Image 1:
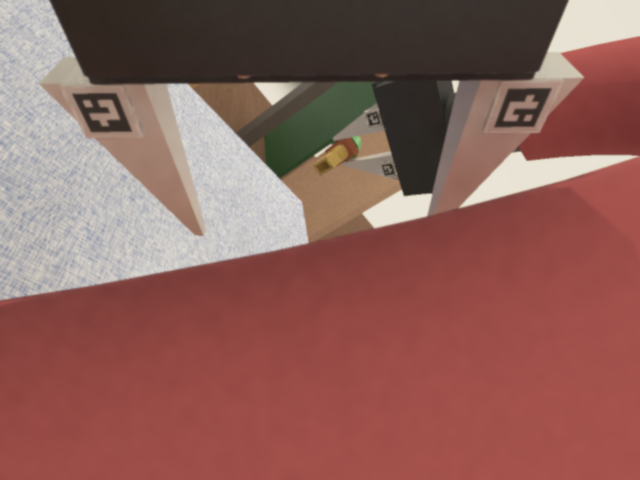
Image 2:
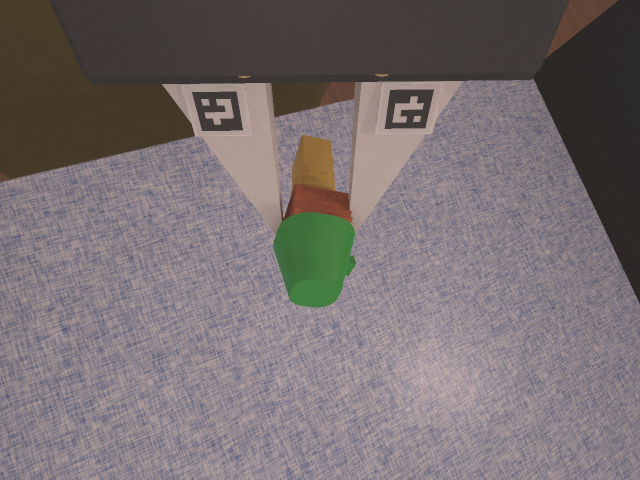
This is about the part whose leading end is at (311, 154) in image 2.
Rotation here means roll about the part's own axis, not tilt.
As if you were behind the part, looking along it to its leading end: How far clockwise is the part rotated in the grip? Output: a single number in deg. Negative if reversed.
+16.1
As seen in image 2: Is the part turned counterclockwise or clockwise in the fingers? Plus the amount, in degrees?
16.1° clockwise
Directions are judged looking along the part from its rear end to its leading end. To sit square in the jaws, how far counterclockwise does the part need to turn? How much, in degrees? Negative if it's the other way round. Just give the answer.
+16.1
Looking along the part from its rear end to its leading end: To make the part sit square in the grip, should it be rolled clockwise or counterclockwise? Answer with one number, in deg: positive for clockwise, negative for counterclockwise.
-16.1
